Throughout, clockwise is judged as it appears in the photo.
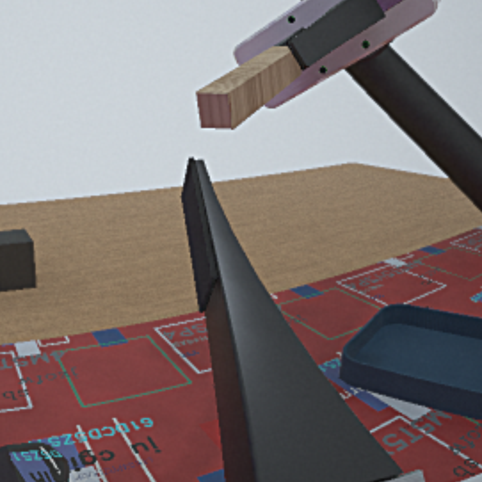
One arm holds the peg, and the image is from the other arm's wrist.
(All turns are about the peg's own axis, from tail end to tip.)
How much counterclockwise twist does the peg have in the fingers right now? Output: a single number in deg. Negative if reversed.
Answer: -28.4
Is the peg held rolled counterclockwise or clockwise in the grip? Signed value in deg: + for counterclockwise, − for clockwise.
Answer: -28.4
